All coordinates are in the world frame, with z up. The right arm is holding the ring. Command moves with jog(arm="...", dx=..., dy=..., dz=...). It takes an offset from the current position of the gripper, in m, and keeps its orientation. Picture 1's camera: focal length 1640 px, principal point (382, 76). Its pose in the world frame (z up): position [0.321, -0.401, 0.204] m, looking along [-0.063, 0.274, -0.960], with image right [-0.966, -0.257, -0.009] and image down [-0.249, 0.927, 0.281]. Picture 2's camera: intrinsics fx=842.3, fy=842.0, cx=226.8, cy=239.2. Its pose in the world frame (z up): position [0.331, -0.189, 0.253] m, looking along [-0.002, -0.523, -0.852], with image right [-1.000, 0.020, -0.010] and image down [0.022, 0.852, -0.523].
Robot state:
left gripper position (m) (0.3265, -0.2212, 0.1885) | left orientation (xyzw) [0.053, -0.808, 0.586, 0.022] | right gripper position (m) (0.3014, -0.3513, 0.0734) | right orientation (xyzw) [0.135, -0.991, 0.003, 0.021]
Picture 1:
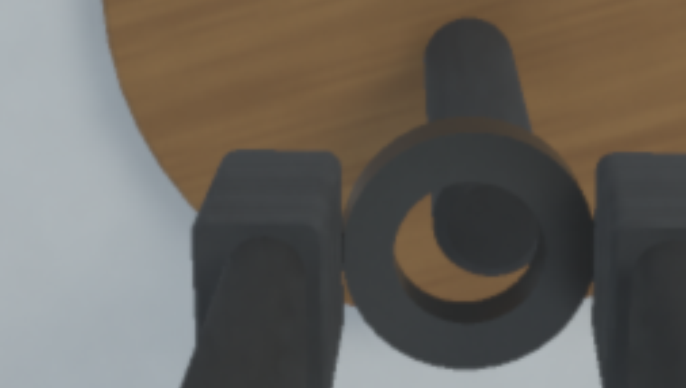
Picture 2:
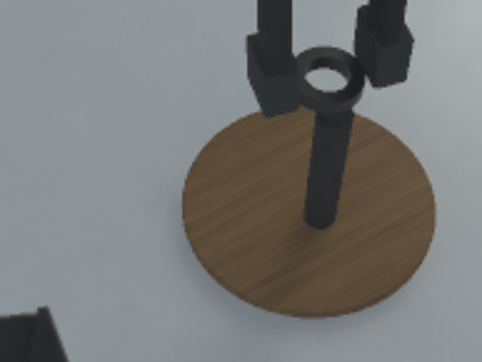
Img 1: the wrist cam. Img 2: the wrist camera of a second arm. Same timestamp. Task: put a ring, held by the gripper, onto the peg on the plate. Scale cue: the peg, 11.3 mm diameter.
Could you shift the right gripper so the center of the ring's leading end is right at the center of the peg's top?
jog(arm="right", dx=-0.0036, dy=0.0019, dz=-0.0087)
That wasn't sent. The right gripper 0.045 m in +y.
jog(arm="right", dx=0.0000, dy=0.0450, dz=0.0000)
